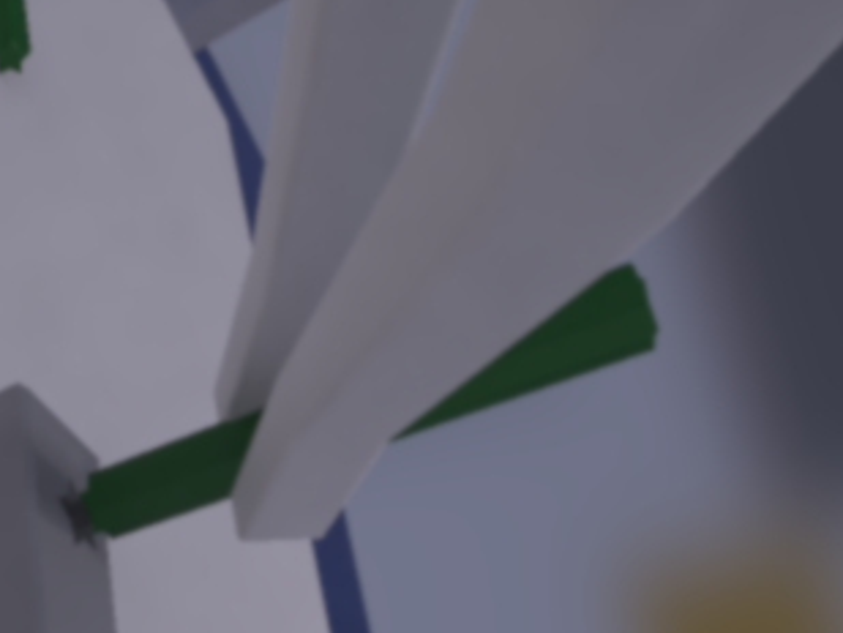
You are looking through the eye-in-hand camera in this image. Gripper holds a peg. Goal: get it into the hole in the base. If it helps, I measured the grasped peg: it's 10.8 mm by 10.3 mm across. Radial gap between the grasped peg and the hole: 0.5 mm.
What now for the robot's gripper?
It's lined up and straight, so push it straight in.

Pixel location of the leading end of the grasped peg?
(94, 509)

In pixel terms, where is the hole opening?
(78, 515)

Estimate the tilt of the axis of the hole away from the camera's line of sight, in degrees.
67.9 degrees

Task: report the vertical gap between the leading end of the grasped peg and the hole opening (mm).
2.6 mm

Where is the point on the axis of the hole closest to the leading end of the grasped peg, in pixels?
(94, 510)

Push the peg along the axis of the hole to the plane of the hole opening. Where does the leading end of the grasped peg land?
(79, 515)
